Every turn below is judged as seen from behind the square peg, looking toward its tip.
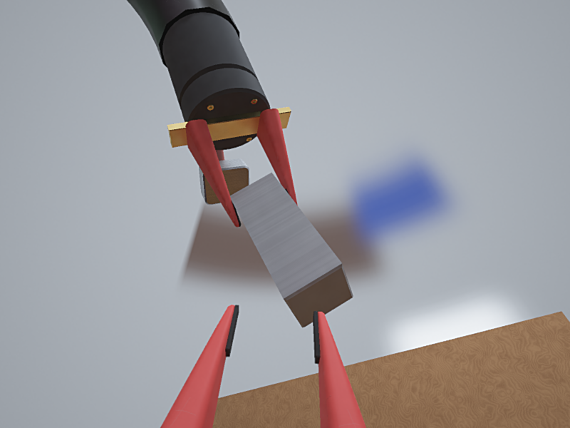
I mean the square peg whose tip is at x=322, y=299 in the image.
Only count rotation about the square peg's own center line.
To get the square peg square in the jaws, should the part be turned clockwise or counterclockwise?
counterclockwise
